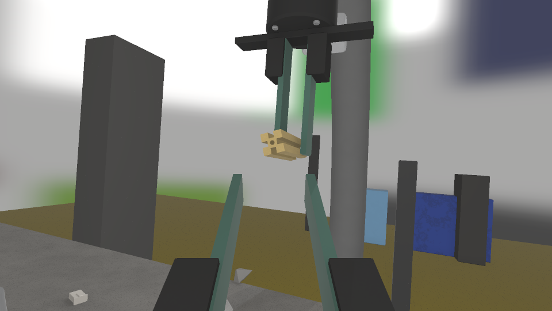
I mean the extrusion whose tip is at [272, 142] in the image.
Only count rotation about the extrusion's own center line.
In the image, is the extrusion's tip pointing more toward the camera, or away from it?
toward
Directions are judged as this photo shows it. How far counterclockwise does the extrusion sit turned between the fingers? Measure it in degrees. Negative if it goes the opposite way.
15.5
